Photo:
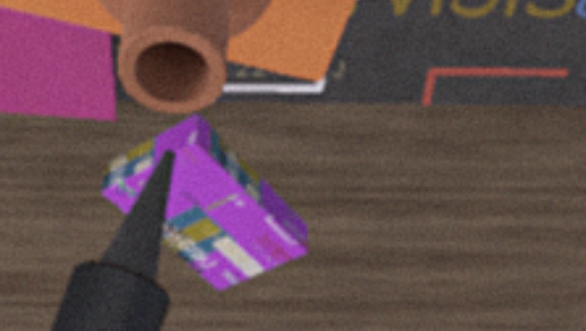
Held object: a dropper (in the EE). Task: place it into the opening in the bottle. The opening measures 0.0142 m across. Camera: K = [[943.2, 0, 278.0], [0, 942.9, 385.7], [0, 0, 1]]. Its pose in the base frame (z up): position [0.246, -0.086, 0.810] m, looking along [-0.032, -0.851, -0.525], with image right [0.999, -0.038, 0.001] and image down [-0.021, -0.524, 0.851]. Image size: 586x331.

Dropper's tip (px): (170, 152)
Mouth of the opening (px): (172, 73)
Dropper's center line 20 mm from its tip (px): (137, 245)
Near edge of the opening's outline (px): (175, 41)
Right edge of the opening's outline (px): (210, 78)
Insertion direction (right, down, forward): [0.00, -0.85, 0.52]
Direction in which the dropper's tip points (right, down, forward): [0.29, -0.93, 0.21]
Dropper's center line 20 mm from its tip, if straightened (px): (163, 231)
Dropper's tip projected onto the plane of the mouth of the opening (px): (172, 129)

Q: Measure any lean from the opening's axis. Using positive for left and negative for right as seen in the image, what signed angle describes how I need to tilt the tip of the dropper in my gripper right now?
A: 13.8°

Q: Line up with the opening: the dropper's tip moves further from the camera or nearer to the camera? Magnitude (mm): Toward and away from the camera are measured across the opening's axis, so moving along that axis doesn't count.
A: 13.9 mm nearer

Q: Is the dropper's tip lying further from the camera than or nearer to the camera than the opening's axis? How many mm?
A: 13.9 mm further

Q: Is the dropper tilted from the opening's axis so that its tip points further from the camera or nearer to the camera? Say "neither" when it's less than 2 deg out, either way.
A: Nearer

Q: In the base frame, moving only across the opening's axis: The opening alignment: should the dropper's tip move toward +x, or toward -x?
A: +x

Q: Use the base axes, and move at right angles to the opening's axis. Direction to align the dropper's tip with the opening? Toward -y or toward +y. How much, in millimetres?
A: 13.8 mm +y

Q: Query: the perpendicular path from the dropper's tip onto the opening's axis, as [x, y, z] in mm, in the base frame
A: [1.9, 13.8, 0.0]

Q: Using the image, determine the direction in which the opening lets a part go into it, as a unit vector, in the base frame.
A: [0.00, 0.00, -1.00]
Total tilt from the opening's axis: 25.3 deg
